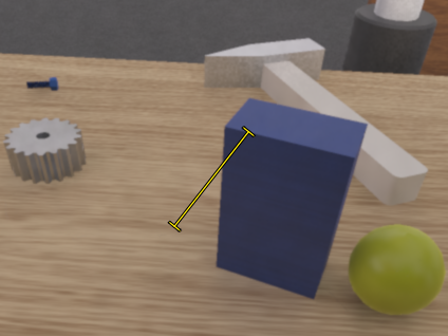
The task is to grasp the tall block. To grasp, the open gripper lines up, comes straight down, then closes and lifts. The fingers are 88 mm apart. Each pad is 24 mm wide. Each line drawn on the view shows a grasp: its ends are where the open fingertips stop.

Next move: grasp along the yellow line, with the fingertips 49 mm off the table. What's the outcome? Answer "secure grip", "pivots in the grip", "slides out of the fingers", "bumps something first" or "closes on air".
secure grip
